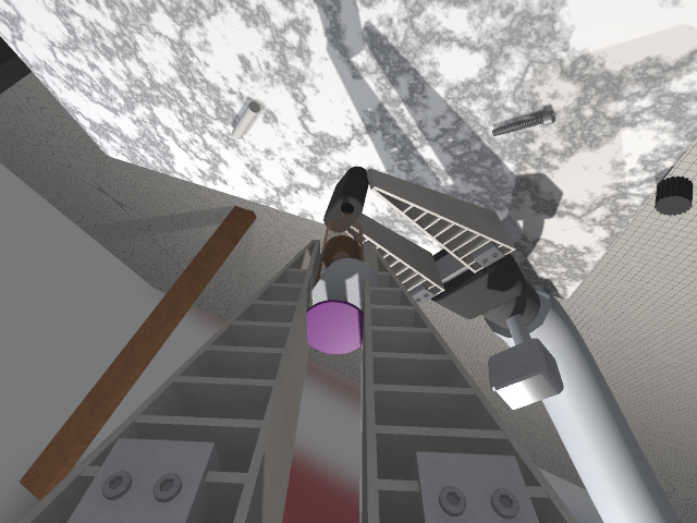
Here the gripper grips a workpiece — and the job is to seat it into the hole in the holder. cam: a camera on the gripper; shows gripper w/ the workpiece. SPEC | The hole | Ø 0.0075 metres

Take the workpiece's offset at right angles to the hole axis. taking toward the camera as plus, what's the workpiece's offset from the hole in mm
-1.4 mm

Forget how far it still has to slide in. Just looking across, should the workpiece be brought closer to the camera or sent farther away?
closer

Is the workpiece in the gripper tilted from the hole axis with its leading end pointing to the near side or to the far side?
Far side

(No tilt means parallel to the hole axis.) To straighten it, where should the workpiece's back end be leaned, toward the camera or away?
It should be leaned away from the camera.

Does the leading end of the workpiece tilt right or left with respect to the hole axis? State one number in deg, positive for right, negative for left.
-4

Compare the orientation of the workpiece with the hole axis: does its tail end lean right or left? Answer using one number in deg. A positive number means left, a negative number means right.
-4

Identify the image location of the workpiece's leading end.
[346, 215]

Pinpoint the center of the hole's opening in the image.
[347, 208]

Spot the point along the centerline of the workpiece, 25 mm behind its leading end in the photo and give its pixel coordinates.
[343, 235]

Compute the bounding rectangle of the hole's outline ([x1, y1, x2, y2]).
[340, 202, 354, 214]

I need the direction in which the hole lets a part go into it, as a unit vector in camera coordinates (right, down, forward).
[0.16, -0.63, 0.76]

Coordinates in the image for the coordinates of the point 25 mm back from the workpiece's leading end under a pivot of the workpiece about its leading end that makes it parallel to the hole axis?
[337, 242]

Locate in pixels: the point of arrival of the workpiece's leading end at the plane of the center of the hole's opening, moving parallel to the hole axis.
[347, 210]
